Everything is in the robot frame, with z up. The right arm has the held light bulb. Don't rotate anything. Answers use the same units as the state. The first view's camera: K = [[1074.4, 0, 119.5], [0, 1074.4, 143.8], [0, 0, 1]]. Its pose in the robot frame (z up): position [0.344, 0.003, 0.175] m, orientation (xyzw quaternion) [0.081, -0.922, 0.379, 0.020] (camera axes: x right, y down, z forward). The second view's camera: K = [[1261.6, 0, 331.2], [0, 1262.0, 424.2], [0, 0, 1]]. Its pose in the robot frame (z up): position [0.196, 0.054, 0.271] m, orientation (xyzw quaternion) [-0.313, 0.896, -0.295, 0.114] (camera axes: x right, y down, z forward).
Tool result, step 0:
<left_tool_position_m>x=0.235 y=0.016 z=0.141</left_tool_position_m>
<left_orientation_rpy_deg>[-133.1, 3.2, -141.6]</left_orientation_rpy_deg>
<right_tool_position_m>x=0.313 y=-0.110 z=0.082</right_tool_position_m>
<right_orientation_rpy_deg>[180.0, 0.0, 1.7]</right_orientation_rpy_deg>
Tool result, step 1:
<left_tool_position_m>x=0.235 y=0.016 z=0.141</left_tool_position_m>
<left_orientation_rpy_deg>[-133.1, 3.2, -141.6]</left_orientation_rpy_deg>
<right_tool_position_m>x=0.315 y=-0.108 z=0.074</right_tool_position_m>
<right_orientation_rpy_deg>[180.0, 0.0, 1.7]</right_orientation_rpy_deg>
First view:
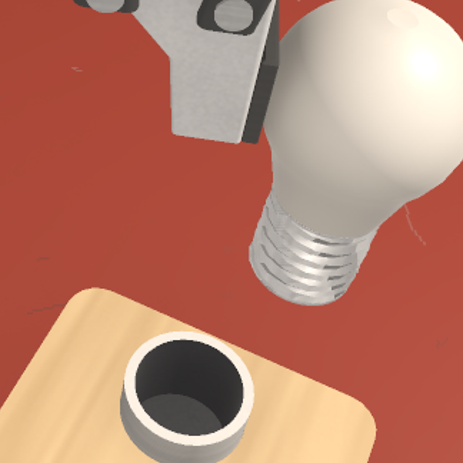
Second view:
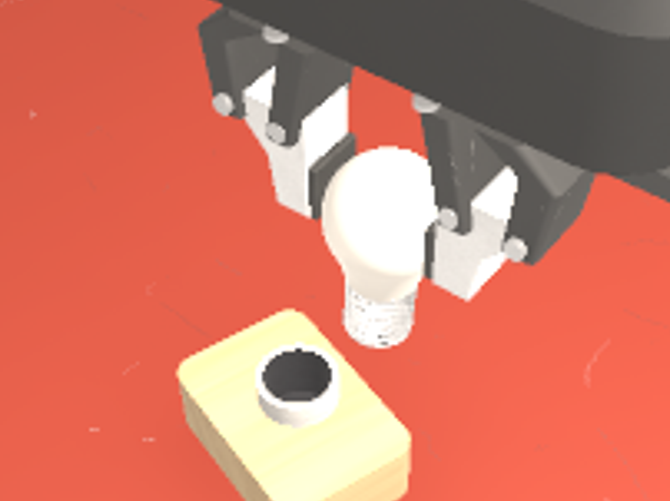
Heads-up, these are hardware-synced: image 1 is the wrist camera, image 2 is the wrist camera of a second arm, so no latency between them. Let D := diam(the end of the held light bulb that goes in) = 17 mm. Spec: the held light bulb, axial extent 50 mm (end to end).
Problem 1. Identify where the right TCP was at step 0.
x=0.313 y=-0.110 z=0.082

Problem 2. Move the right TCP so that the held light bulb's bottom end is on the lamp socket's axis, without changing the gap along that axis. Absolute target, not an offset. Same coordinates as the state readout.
x=0.329 y=-0.094 z=0.074
